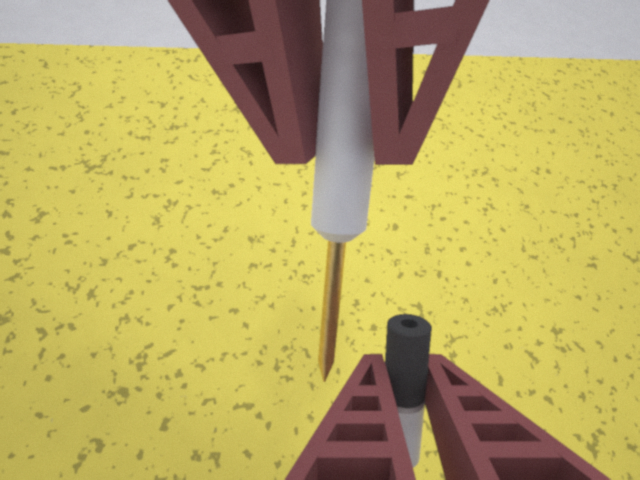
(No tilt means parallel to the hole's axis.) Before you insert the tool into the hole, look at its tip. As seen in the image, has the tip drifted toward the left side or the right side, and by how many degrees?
The left side, 5 degrees

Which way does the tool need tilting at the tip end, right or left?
Right

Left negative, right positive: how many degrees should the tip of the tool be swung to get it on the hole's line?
5°

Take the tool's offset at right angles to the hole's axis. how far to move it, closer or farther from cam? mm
farther, 28 mm

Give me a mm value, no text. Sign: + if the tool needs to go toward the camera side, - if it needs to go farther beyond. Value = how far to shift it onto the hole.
-28

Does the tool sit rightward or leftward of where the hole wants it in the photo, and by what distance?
Leftward, 18 mm

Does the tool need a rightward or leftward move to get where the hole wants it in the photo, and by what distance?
Rightward, 18 mm

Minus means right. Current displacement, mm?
18 mm
